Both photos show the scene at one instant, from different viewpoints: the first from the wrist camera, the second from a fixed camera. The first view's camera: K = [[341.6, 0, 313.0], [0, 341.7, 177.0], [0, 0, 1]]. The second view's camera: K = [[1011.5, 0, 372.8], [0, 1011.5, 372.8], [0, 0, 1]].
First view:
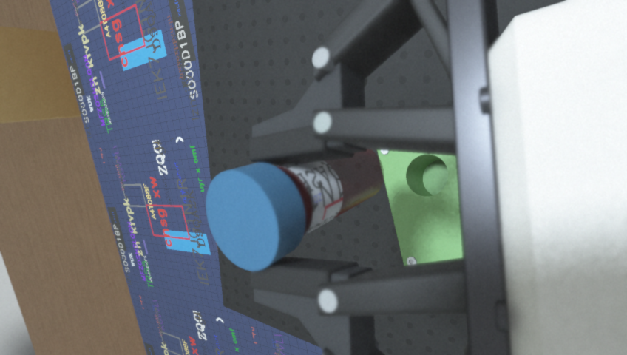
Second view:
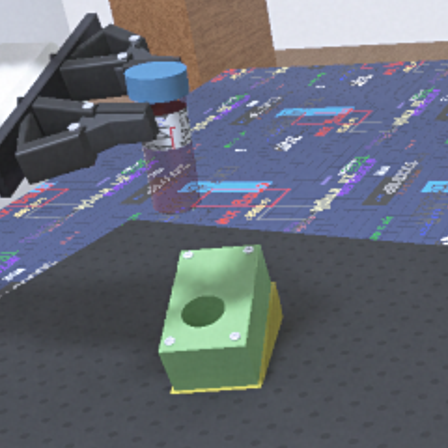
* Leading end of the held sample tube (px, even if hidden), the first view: (359, 171)
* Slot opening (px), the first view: (426, 175)
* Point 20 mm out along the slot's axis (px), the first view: (412, 172)
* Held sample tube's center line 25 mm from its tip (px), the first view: (323, 186)
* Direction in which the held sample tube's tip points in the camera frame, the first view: [0.59, -0.21, 0.78]
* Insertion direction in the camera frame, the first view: [0.60, 0.06, 0.80]
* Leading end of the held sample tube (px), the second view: (177, 205)
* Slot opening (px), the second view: (203, 311)
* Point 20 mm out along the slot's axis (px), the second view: (192, 282)
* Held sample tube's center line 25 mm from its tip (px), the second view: (168, 153)
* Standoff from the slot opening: 66.1 mm
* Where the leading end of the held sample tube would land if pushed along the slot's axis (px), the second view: (212, 308)
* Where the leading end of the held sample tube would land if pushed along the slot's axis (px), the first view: (418, 180)
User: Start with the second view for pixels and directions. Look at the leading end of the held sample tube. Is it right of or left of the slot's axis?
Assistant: Right
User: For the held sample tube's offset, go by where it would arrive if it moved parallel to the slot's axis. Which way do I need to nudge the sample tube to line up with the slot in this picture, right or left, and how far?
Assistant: Left, 5.0 mm
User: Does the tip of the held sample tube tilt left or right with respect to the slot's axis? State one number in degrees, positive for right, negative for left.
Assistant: -9.4
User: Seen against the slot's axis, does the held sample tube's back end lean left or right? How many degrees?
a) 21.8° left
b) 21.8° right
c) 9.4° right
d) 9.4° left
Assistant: c
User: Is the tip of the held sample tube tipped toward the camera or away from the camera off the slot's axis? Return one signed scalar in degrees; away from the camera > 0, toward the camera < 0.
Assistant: -12.7
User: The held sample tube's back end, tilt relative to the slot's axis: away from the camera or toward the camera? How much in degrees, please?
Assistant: Away, 12.7°
